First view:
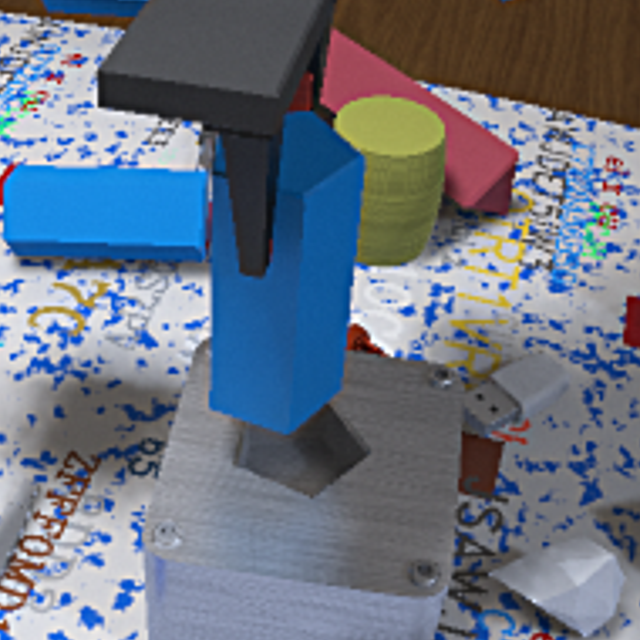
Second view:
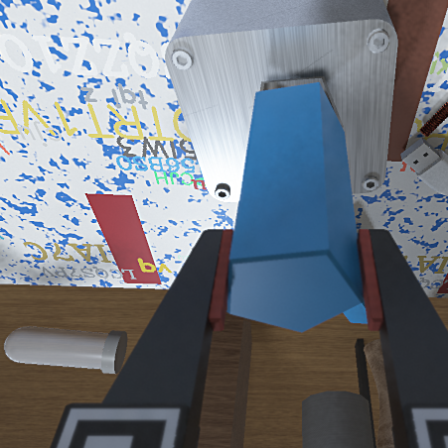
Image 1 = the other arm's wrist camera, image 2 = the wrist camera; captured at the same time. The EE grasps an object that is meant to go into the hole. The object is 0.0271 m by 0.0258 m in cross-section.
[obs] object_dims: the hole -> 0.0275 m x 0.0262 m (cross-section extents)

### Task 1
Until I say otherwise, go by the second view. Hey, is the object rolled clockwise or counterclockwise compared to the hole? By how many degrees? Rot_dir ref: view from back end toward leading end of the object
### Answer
counterclockwise, 4.4 deg
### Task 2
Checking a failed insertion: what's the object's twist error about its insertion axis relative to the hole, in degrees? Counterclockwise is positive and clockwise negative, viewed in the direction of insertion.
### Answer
4.4°
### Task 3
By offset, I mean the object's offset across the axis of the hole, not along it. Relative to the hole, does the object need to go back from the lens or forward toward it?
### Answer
Back from the lens, 6.8 mm.
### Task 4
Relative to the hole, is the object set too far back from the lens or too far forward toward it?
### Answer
Too far forward toward the lens, 6.8 mm.
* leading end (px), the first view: (270,386)
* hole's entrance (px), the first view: (299,441)
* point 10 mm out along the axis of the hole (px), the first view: (302,408)
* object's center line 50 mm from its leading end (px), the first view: (281,185)
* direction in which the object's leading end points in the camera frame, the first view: [0.01, 0.71, 0.70]
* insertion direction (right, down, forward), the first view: [0.01, 0.72, 0.70]
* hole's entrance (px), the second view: (296,117)
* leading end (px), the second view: (294,124)
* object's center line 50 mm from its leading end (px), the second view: (291,263)
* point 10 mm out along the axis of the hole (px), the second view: (296,135)
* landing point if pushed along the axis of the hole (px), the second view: (295,97)
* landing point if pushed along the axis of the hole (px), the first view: (267,436)
